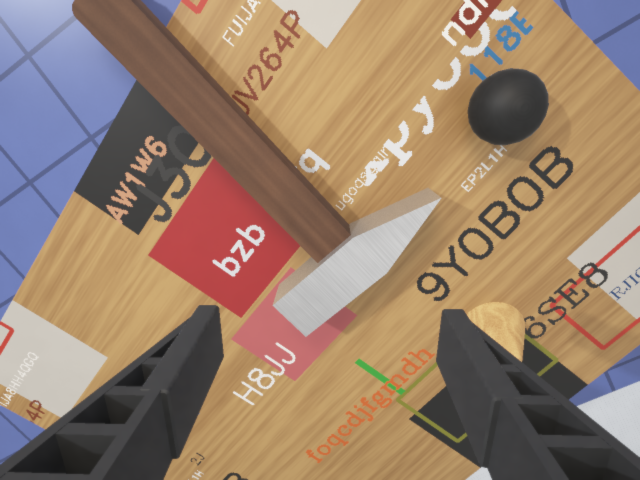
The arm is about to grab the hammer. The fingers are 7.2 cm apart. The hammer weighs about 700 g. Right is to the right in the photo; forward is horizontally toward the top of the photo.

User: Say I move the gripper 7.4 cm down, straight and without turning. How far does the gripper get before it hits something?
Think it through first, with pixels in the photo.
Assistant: Path of the gripper's tip: (329, 333) to (330, 254)
Height above the table: 12.4 cm to 5.0 cm
Nothing is in the way.
Answer: All the way

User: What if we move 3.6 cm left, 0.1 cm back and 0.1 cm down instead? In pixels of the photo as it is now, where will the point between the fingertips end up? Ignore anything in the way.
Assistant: (223, 332)

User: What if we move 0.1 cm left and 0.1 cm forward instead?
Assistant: (327, 330)

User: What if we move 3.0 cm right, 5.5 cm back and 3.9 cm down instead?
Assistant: (391, 388)
